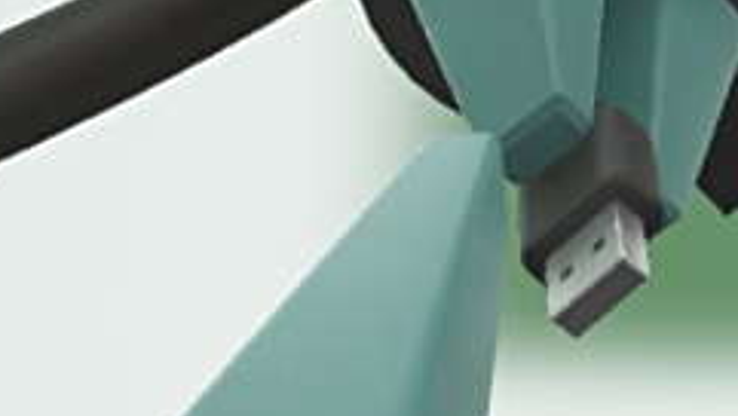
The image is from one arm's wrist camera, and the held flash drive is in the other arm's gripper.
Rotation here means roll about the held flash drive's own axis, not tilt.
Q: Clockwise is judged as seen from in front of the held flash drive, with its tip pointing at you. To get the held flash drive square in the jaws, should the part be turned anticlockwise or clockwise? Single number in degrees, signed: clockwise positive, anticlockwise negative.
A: 5
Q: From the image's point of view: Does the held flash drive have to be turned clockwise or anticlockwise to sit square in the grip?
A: Clockwise
